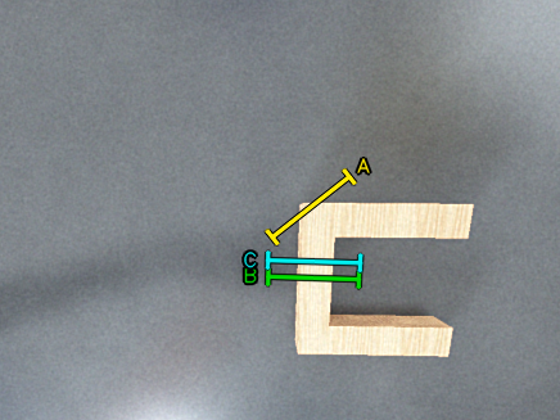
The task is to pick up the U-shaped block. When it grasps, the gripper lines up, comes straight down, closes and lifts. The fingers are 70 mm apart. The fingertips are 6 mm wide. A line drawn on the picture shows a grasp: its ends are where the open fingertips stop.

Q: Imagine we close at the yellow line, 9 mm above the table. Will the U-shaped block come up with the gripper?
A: No
